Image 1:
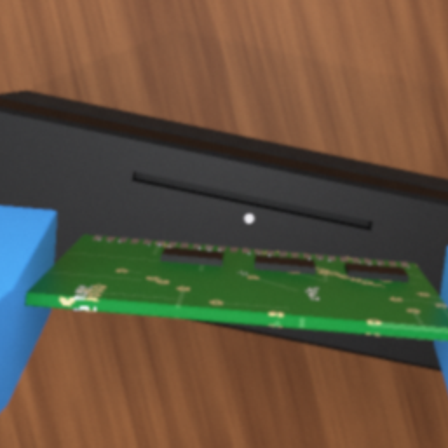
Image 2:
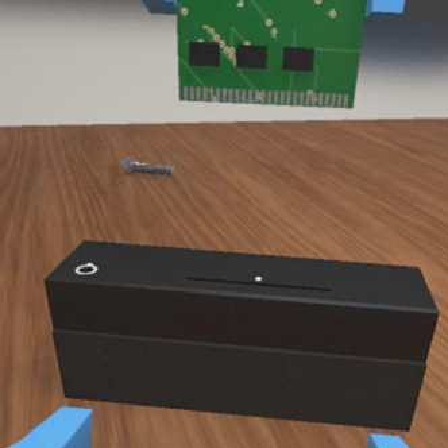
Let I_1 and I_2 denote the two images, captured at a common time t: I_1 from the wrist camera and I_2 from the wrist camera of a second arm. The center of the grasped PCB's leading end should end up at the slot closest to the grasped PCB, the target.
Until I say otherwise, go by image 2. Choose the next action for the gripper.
Turn the grasped PCB 7° clockwise, as seen from its rear end. Then push it straight in.

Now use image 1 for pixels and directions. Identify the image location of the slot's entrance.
(252, 201)

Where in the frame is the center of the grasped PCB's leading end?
(250, 253)

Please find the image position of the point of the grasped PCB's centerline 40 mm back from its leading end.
(247, 313)

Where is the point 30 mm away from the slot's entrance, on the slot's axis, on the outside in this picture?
(251, 222)

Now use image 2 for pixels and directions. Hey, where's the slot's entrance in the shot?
(257, 284)

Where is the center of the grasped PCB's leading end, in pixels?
(266, 104)

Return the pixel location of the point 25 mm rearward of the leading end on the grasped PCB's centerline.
(271, 11)

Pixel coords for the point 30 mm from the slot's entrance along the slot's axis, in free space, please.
(261, 207)

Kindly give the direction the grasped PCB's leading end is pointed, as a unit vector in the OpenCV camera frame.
[-0.05, 0.85, 0.52]

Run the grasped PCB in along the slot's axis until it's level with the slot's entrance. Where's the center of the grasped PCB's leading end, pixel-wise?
(257, 284)

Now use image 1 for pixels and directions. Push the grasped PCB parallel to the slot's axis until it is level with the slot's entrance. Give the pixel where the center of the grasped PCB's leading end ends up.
(252, 200)
